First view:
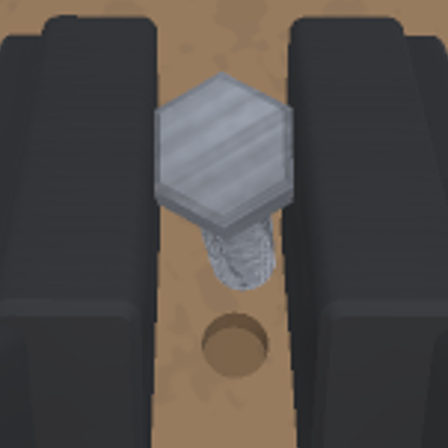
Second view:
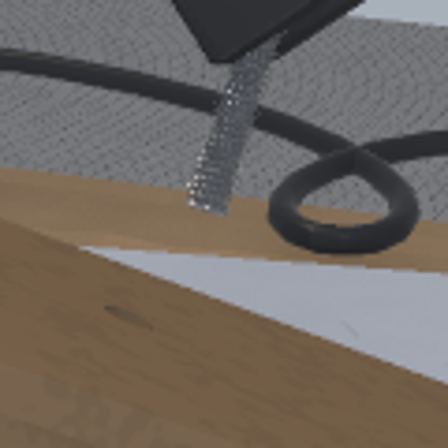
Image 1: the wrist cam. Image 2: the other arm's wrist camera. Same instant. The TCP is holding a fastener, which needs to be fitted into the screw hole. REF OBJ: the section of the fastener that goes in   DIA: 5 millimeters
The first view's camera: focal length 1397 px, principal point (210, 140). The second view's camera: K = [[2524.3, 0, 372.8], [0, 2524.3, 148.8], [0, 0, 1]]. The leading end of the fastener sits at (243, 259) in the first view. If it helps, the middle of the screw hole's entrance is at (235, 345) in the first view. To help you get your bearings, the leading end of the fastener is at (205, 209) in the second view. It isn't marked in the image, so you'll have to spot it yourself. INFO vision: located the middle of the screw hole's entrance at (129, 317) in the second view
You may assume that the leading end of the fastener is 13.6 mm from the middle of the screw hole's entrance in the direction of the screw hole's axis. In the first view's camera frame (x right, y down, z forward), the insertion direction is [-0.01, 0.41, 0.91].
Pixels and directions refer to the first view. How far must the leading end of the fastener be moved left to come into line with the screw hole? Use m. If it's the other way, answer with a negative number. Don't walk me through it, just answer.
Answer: 0.0000
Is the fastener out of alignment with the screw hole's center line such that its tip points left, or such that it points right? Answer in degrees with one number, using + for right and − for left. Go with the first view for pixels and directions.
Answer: +3
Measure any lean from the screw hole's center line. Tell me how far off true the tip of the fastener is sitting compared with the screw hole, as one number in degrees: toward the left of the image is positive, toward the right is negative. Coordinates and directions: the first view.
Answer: -3°
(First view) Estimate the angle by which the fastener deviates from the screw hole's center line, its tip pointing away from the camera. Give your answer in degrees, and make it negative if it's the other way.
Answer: +8
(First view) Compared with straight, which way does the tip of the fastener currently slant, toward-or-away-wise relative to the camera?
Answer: Away from the camera
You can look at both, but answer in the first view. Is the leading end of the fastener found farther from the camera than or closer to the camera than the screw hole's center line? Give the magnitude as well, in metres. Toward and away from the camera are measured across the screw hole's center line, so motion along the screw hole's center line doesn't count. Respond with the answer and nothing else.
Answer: farther, 0.0027 m
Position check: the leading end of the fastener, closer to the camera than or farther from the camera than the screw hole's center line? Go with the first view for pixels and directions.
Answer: farther
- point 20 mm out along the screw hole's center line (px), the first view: (242, 265)
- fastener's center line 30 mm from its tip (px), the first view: (222, 147)
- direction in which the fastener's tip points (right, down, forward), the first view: [0.06, 0.29, 0.96]
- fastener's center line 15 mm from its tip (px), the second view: (249, 69)
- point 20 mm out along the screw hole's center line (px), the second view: (208, 141)
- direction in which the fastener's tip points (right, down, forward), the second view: [-0.30, 0.95, 0.02]
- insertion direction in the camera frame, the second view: [-0.41, 0.91, 0.10]
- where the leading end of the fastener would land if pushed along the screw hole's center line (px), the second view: (152, 329)
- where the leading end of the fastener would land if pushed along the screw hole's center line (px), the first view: (238, 313)
